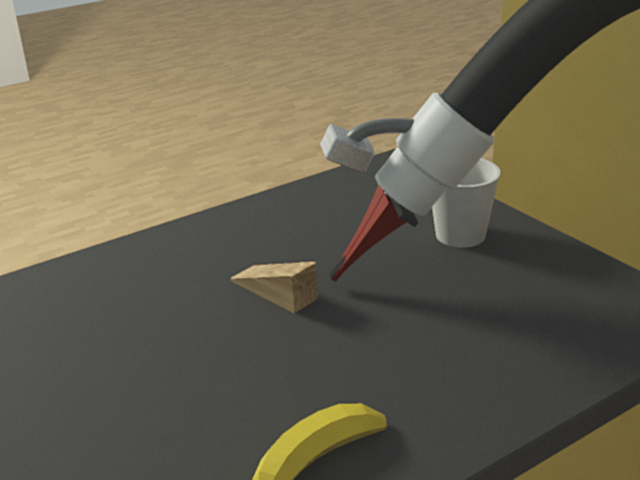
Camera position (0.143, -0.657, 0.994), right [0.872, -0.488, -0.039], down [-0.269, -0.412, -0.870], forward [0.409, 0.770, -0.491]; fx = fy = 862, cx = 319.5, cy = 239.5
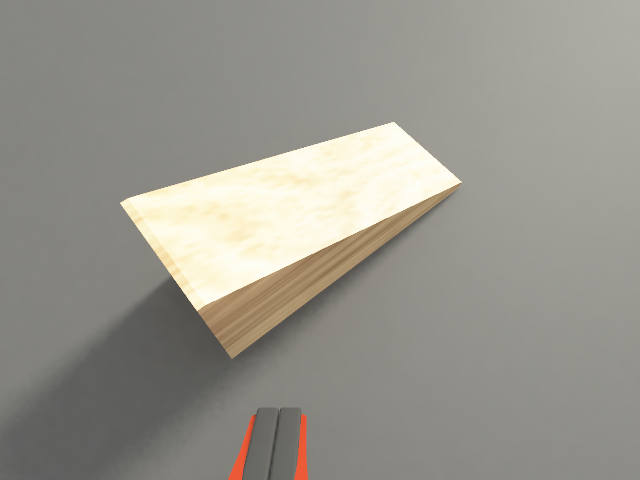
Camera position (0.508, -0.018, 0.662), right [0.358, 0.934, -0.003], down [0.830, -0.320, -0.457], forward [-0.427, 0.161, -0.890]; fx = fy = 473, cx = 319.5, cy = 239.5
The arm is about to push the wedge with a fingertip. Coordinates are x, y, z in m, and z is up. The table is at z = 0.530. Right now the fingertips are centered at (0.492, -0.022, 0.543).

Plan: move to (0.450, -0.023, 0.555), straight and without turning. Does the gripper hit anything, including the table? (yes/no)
yes

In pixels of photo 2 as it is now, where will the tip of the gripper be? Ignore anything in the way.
(219, 251)

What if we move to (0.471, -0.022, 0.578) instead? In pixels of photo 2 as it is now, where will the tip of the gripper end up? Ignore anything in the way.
(229, 287)
